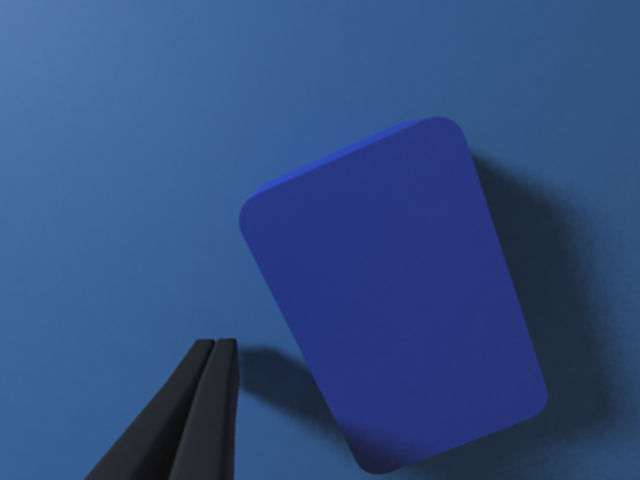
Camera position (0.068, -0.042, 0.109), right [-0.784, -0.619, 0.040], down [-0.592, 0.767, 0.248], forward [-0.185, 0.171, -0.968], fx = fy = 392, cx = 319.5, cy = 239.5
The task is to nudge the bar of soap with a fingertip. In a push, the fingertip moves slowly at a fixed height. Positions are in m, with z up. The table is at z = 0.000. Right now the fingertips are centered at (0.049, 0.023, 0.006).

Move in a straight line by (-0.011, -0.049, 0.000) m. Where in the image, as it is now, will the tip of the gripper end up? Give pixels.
(354, 254)

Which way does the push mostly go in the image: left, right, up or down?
right

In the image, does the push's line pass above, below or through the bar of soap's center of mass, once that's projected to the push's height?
Above it

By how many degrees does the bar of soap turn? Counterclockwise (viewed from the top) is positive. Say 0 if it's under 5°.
-29
